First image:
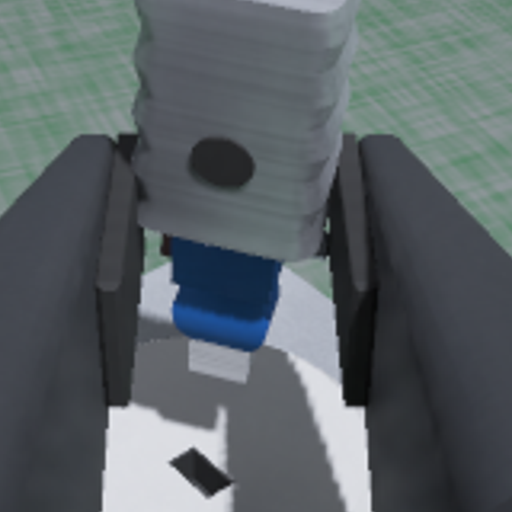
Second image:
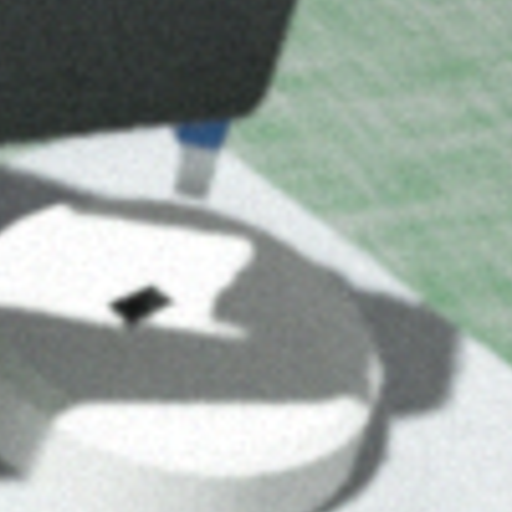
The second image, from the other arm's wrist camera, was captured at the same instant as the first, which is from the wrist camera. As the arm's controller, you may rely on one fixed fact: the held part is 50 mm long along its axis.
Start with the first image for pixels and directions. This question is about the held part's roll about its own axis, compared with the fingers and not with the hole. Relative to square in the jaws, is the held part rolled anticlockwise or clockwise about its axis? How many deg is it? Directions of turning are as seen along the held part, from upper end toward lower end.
Clockwise, 15 degrees
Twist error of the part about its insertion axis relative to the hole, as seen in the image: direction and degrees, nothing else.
counterclockwise 34°
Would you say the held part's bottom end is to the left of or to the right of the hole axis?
Right
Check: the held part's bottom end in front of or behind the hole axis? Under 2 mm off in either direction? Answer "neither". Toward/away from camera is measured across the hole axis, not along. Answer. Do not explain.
neither
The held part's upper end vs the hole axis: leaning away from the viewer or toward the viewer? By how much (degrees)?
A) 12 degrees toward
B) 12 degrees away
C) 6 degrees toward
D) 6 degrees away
C
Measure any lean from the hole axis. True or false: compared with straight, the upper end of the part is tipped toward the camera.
True
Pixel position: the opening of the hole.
[200, 472]
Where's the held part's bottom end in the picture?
[220, 366]
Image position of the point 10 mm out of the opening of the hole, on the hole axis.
[202, 413]
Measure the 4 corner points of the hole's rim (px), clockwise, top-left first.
[170, 462], [193, 448], [231, 482], [208, 497]
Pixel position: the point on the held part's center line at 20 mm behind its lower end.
[231, 233]
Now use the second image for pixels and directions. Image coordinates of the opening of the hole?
[141, 303]
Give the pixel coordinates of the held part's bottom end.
[195, 180]
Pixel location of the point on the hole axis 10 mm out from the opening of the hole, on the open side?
[164, 218]
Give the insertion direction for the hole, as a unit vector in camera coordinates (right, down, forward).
[-0.13, 0.78, 0.61]
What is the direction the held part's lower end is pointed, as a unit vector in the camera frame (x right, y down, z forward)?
[-0.03, 0.78, 0.63]
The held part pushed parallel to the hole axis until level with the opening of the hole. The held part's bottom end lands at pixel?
[157, 316]
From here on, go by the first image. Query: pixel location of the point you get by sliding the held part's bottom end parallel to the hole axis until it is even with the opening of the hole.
[215, 462]
